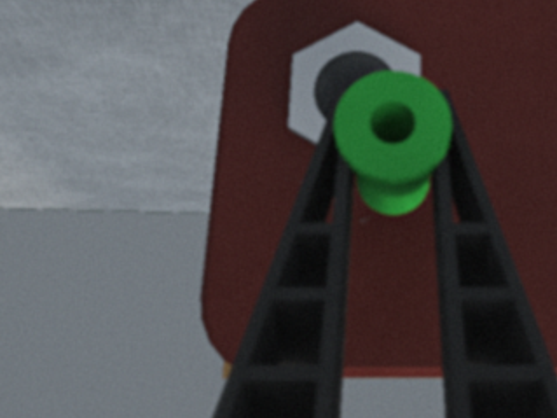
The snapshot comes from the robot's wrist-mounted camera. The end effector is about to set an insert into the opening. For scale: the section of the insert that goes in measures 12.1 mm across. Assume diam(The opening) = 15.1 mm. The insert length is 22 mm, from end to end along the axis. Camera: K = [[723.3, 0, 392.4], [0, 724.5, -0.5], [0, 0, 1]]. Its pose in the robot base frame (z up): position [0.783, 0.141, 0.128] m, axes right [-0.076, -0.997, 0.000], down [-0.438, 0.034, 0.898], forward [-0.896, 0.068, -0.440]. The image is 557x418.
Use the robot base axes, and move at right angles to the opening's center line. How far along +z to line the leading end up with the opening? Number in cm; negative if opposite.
-1.62

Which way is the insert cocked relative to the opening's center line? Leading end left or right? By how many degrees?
1° left

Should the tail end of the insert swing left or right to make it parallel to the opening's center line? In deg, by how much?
1° left

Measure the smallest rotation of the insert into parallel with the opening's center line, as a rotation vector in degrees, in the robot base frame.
[-1, -7, 0]

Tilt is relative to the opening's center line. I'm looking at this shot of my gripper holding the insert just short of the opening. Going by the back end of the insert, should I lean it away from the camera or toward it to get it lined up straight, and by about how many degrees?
Toward the camera, 7°

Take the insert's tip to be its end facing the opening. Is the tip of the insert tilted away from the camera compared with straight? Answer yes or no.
no

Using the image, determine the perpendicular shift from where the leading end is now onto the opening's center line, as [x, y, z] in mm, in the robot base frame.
[0.5, 6.6, -16.2]

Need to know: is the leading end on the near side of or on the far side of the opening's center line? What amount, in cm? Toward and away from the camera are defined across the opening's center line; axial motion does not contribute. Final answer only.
1.68 cm to the near side

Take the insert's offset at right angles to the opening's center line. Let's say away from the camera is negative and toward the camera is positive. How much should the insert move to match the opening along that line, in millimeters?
-16.8 mm

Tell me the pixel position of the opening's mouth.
(355, 89)

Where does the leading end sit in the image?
(392, 177)

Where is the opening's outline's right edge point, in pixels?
(397, 85)

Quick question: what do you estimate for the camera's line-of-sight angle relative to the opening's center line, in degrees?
19

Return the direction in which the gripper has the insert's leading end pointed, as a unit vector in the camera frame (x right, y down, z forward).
[0.00, 0.55, 0.83]

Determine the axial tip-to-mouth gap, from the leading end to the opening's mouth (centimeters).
0.29

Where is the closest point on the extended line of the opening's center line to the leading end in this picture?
(354, 84)

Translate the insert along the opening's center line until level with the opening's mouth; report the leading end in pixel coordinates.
(392, 181)
